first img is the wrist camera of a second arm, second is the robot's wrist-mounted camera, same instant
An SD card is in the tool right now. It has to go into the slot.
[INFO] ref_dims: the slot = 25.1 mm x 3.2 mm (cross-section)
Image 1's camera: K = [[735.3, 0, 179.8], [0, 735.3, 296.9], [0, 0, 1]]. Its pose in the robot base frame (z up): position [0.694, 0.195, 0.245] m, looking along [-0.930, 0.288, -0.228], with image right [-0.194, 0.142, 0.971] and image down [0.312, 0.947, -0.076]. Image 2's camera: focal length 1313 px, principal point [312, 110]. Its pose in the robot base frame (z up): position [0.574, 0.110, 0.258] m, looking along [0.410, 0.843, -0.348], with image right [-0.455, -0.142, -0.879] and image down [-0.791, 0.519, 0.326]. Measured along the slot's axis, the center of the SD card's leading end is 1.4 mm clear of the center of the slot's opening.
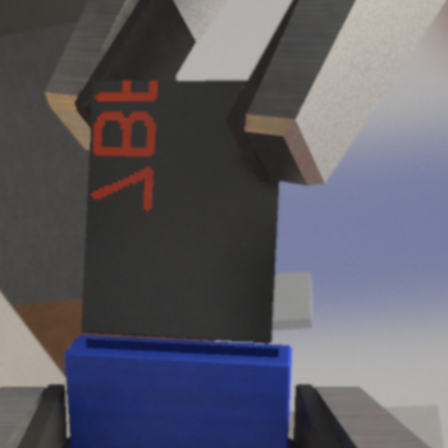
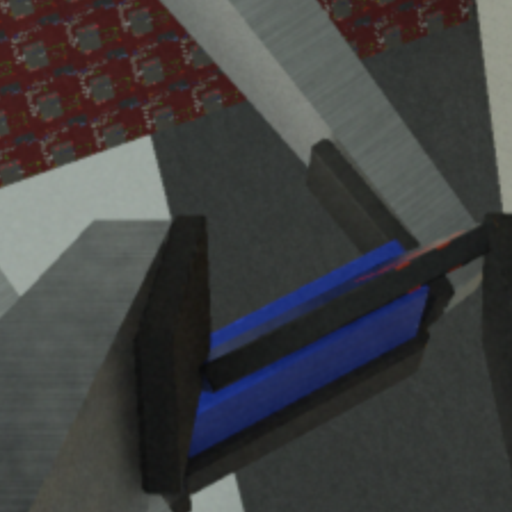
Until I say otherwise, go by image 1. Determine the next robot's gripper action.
Tilt the SD card's rear end 4° left and 18° closer to the camera, pivoting on its leading end. Then slide it straight in.

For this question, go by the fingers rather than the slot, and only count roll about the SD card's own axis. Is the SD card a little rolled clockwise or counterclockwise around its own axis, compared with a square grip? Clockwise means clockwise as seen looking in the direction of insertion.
counterclockwise
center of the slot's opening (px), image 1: [178, 347]
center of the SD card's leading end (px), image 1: [175, 337]
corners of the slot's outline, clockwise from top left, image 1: [85, 338], [279, 348], [278, 357], [78, 347]
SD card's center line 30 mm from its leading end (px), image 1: [187, 98]
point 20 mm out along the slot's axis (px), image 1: [176, 189]
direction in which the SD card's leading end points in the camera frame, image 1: [-0.05, 1.00, 0.00]
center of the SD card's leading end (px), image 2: [290, 321]
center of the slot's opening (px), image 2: [288, 328]
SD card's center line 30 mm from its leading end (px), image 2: [353, 304]
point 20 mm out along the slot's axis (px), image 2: [289, 250]
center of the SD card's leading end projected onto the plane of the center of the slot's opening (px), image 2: [290, 326]
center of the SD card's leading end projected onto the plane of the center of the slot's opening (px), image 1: [175, 348]
